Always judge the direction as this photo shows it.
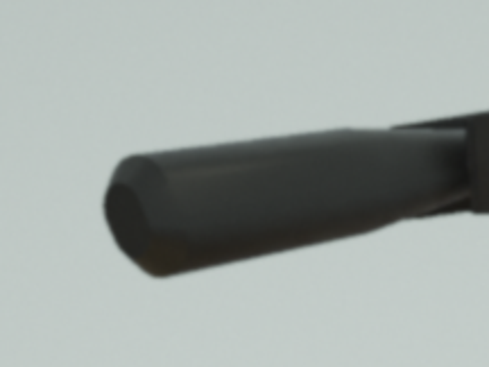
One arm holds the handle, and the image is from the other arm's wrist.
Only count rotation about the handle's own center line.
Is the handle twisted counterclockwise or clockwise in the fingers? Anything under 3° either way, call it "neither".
Counterclockwise
